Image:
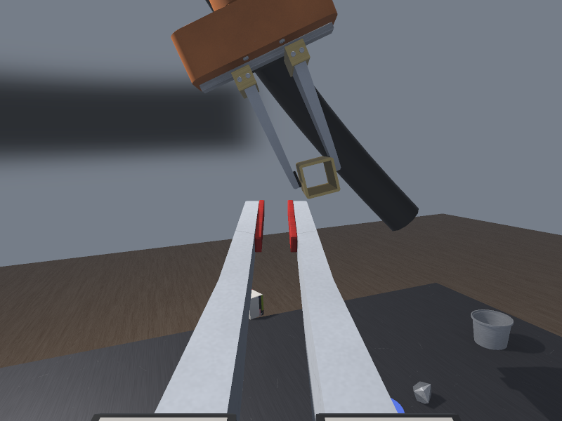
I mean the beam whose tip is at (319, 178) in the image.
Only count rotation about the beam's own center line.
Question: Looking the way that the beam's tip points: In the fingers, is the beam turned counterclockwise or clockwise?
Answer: Counterclockwise
